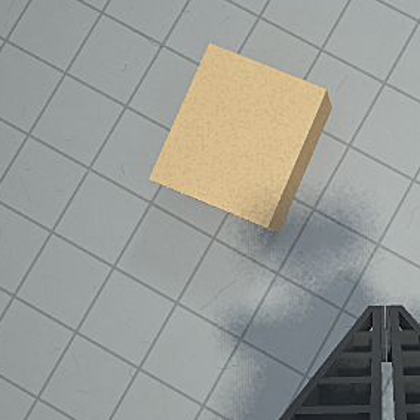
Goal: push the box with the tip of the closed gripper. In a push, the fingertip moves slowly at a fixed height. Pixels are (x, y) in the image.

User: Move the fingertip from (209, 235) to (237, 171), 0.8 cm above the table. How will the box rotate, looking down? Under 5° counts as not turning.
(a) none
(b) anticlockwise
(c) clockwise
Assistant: a
